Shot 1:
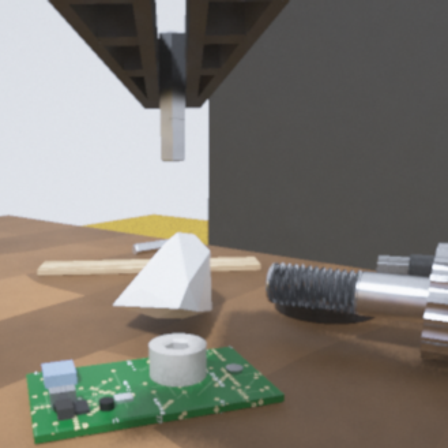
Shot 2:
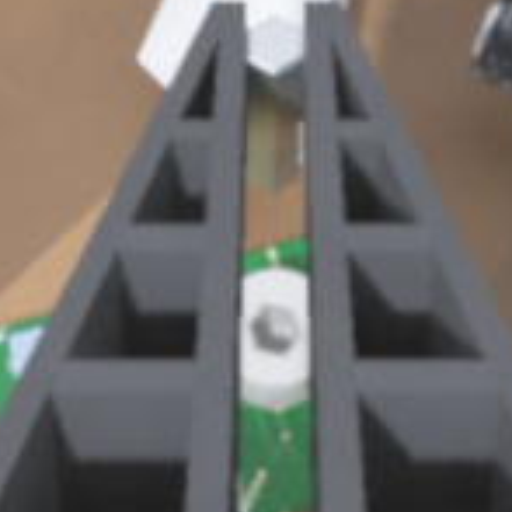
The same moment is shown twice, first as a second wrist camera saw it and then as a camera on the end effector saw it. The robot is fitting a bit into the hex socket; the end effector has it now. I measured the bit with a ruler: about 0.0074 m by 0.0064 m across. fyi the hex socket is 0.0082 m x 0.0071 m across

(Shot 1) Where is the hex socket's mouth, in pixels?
(177, 344)

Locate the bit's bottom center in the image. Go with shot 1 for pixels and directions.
(172, 161)

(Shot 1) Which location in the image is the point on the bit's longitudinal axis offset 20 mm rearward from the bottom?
(172, 78)

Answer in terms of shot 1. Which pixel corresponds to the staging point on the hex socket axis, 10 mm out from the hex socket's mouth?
(177, 312)

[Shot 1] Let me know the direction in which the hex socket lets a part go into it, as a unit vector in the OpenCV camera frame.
[0.01, 0.94, 0.34]

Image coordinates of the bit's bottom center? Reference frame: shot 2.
(273, 167)

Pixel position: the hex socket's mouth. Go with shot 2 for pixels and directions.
(275, 325)

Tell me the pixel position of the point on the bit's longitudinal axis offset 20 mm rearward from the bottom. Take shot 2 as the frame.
(275, 89)

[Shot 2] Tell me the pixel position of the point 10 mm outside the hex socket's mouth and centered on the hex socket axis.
(276, 299)

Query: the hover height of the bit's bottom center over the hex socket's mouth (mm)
52.7

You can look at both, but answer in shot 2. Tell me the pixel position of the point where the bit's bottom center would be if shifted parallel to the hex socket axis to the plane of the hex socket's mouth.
(272, 331)

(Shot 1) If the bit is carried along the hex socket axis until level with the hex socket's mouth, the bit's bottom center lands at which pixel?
(176, 345)

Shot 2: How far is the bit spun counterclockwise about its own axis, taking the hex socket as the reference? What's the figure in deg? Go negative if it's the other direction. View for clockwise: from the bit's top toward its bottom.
-17

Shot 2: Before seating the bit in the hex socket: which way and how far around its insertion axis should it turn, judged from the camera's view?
counterclockwise 17°

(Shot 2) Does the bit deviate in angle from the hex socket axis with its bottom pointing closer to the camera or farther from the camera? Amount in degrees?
1 degree farther

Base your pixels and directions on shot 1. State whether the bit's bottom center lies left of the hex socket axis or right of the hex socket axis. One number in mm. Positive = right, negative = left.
-0.5
